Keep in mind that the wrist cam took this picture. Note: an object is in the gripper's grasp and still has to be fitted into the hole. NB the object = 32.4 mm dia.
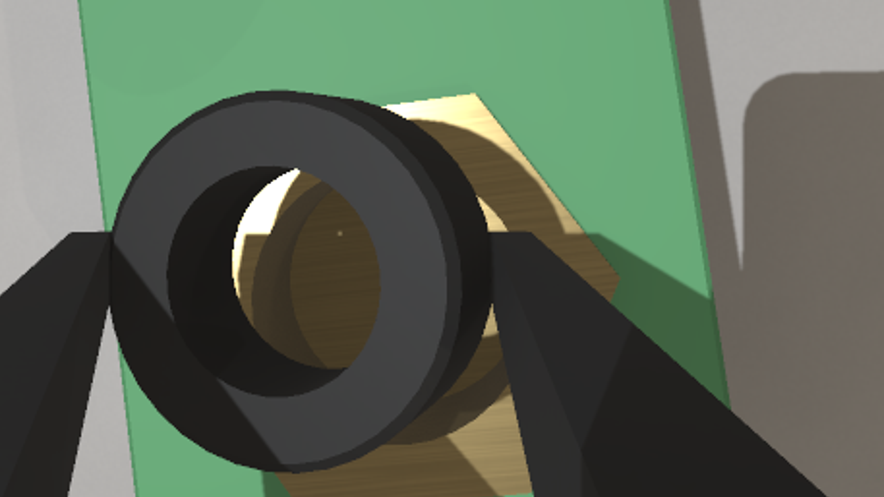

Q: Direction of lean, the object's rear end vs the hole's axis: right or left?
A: left
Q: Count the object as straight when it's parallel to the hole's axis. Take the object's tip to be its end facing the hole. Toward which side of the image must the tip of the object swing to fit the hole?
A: Left
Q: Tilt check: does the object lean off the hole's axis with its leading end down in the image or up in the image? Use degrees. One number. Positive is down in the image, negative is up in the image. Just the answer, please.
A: 0
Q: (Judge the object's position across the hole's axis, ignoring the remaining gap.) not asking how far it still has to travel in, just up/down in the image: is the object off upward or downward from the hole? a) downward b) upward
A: b
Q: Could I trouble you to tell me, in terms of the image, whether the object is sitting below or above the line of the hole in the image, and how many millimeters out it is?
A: Above, 7 mm
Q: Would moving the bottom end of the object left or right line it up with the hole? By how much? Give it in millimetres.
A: right, 3 mm
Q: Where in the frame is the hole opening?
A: (388, 303)
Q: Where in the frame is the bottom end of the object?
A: (325, 266)
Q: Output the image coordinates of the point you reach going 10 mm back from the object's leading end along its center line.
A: (288, 276)
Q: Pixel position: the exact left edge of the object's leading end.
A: (173, 260)
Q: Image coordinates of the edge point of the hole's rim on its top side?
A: (387, 164)
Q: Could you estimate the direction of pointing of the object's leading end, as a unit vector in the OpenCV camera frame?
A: [0.35, 0.04, 0.94]
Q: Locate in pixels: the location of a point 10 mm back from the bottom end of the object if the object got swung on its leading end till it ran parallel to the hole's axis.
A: (308, 275)
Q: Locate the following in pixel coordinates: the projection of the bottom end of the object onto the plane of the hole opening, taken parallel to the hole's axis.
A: (360, 246)
